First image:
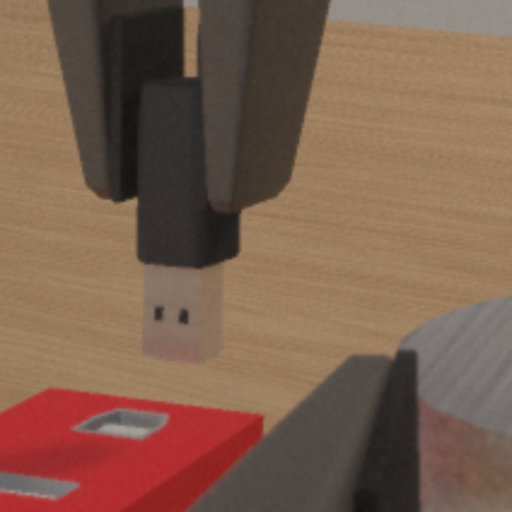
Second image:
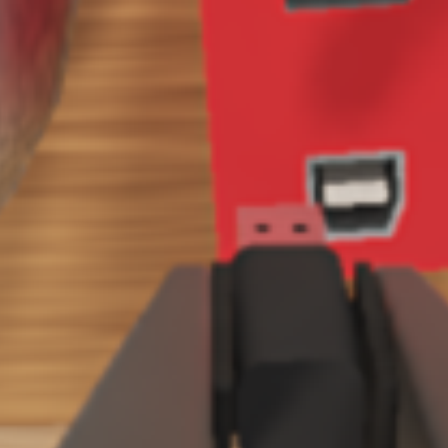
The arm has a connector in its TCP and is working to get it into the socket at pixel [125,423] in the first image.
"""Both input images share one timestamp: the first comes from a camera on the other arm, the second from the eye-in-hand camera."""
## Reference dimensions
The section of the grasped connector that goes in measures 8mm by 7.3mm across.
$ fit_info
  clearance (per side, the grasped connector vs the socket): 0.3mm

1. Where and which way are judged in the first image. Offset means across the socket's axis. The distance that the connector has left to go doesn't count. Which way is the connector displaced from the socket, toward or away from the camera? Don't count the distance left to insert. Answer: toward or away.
toward
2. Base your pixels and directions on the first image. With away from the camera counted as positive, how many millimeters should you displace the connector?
4.1 mm
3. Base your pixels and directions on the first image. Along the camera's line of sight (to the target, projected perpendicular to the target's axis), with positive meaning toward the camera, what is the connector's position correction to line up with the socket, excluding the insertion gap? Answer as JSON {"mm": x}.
{"mm": -4.1}
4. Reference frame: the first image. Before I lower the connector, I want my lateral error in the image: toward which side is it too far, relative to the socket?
The right.
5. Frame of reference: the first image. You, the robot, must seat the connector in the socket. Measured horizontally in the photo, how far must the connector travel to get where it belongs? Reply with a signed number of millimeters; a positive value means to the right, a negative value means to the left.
-7.4 mm
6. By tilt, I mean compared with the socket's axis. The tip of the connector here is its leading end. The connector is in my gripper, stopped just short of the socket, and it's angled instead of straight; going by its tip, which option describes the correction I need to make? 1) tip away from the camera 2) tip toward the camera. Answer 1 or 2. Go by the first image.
1
